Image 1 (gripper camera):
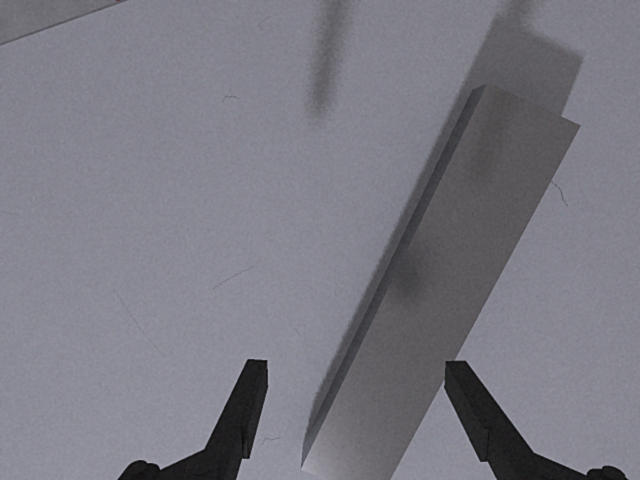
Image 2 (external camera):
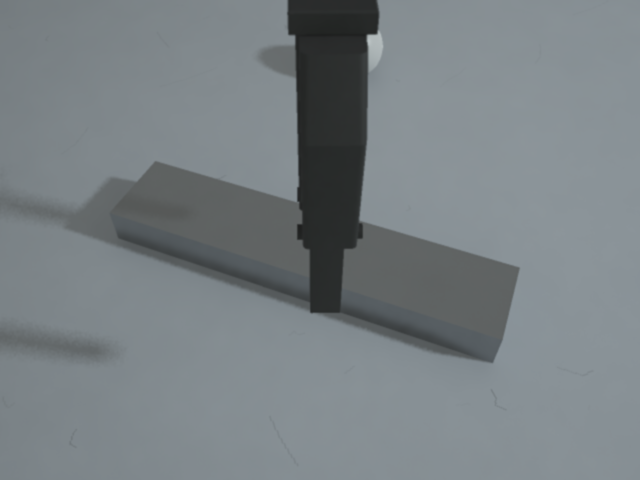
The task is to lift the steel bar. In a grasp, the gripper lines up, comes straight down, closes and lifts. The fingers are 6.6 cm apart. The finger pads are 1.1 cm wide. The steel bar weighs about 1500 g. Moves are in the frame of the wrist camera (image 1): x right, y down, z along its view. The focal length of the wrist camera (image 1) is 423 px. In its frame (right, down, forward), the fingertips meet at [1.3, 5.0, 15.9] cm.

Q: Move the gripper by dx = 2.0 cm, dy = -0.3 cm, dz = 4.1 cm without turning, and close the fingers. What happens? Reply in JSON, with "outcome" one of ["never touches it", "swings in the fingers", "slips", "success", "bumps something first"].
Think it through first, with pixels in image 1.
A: Open fingertips: [320, 338] and [460, 339]
Their height above the table: 2.4 cm
Way in: clear.
Between the pads: nothing. They close 0.4 cm short of it.
Answer: {"outcome": "never touches it"}

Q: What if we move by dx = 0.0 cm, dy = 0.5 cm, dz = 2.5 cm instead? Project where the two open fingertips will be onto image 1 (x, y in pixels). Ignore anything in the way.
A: [275, 366] and [427, 368]

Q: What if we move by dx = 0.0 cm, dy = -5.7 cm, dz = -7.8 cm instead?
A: [217, 204] and [567, 203]

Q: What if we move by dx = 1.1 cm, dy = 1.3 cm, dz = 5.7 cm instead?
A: [303, 364] and [433, 365]

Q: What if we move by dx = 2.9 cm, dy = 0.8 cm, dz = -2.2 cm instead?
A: [350, 419] and [556, 421]

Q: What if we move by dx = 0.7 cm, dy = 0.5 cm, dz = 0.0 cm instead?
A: [286, 386] and [463, 387]

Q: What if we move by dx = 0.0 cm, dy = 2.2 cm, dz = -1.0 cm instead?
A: [264, 445] and [452, 447]

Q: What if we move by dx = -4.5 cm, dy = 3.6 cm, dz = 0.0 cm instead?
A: [148, 469] and [323, 471]
